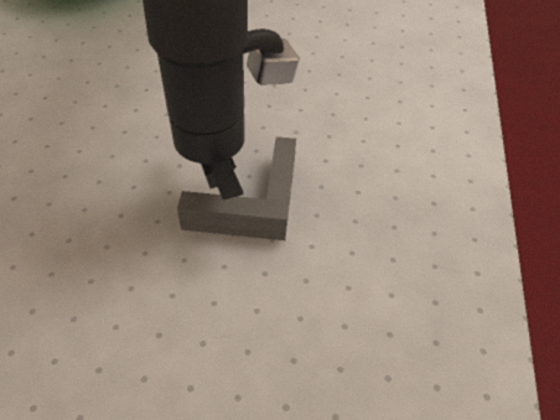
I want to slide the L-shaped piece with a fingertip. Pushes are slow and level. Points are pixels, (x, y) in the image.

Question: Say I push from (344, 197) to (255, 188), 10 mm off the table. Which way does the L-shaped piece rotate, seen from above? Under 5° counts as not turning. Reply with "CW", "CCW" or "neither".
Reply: CCW
